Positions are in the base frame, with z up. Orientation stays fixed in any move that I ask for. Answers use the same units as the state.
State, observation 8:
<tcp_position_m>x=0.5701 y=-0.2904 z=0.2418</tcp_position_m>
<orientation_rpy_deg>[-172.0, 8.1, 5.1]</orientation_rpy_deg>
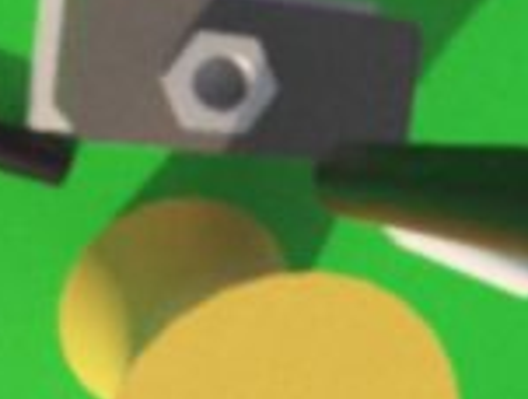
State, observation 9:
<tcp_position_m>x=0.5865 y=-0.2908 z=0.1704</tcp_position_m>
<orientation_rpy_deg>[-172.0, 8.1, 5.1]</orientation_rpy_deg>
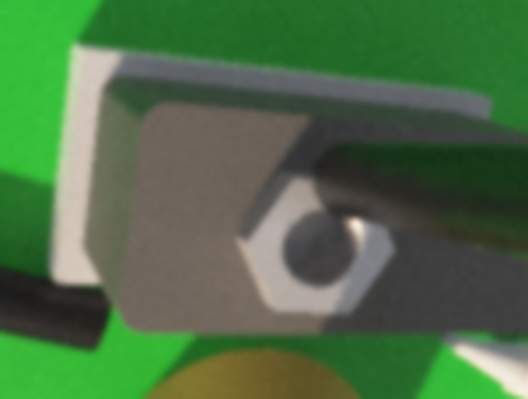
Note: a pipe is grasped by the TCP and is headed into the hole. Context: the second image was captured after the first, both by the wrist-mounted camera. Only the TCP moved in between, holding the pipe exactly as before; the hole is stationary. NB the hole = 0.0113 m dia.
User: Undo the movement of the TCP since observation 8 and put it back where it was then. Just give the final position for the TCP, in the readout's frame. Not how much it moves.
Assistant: x=0.5701 y=-0.2904 z=0.2418

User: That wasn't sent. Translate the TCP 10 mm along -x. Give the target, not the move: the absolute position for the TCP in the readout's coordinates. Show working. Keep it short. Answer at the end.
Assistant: Now at x=0.5865 y=-0.2908 z=0.1704
Move by x=-0.0100 y=0.0000 z=0.0000
x: 0.5865 - 0.0100 = 0.5765
y: -0.2908 + 0.0000 = -0.2908
z: 0.1704 + 0.0000 = 0.1704
Answer: x=0.5765 y=-0.2908 z=0.1704
